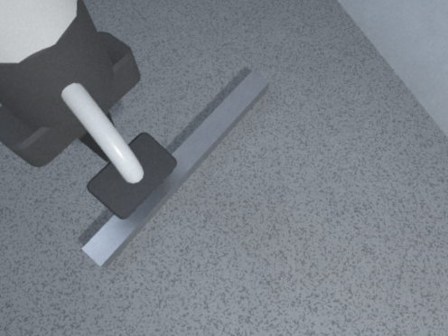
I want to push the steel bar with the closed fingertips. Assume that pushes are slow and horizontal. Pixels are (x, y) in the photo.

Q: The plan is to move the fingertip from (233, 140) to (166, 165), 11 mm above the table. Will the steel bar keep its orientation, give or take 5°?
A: Yes
